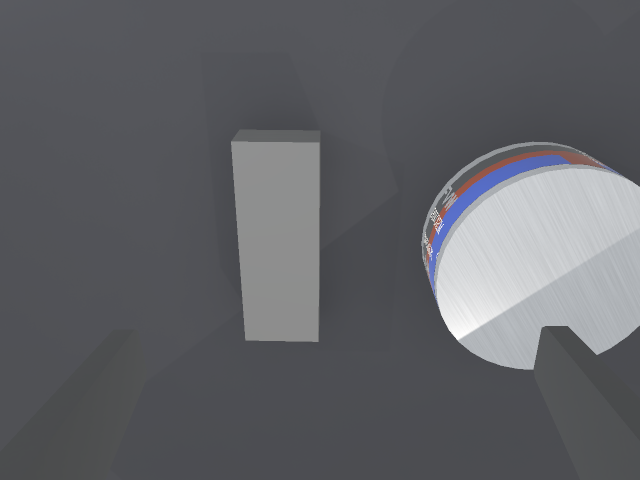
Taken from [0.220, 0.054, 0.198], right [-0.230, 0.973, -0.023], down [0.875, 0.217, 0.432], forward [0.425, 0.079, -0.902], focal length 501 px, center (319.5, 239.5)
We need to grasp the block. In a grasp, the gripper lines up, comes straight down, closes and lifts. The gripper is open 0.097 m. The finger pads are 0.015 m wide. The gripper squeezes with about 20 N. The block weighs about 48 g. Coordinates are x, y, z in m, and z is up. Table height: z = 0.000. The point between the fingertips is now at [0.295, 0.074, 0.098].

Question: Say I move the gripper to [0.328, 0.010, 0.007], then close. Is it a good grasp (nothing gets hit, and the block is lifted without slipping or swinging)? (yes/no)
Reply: no

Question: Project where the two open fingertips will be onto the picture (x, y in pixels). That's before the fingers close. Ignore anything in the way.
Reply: [62, 248] and [285, 245]

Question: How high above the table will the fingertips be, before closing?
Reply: 0.007 m
